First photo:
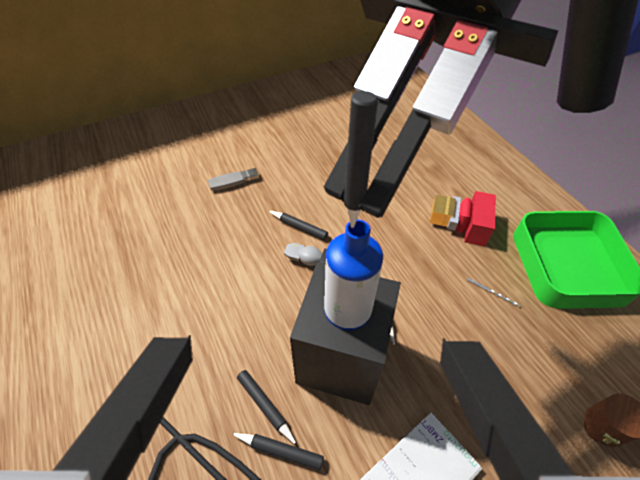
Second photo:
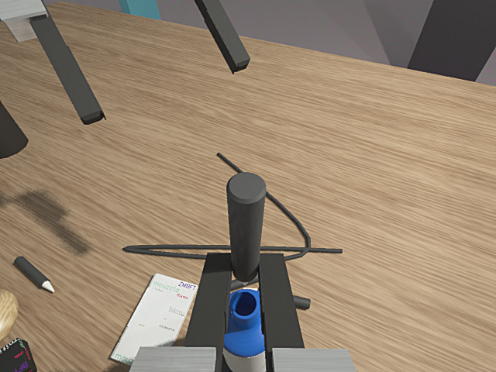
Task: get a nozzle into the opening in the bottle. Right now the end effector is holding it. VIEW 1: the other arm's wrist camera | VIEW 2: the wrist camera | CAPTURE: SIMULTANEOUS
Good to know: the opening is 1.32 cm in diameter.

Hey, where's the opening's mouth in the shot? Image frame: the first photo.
(358, 228)
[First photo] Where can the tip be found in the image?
(352, 226)
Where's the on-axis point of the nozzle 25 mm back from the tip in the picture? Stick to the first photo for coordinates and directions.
(355, 195)
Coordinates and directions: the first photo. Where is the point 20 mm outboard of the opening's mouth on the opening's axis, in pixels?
(360, 207)
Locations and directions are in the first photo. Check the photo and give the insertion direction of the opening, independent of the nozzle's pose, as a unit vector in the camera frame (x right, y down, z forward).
[-0.01, 0.60, 0.80]
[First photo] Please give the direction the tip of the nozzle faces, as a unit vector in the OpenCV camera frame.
[-0.01, 0.66, 0.75]
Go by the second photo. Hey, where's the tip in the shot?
(244, 283)
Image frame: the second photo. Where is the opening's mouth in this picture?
(244, 303)
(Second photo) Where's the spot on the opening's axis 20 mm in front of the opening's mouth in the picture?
(243, 288)
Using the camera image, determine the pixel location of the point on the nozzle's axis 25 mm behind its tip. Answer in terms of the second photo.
(245, 264)
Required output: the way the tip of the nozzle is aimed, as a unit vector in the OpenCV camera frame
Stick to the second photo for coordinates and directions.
[-0.01, 0.62, 0.79]
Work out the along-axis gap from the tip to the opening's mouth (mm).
9.1 mm
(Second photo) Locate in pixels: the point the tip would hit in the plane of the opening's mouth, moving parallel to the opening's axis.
(245, 290)
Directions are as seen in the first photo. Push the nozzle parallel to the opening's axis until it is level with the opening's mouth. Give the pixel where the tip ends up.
(351, 235)
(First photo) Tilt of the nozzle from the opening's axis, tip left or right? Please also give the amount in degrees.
Right, 1°
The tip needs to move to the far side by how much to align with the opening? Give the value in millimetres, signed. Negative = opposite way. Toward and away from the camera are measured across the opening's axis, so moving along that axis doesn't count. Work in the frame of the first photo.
6.2
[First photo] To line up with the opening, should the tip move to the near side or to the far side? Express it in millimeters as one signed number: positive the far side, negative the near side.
6.2
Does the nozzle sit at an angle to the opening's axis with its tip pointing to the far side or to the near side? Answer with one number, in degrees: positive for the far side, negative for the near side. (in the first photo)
-4
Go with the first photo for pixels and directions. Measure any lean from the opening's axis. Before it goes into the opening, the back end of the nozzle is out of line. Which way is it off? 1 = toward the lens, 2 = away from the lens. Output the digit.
2
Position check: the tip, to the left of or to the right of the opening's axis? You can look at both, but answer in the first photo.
Left
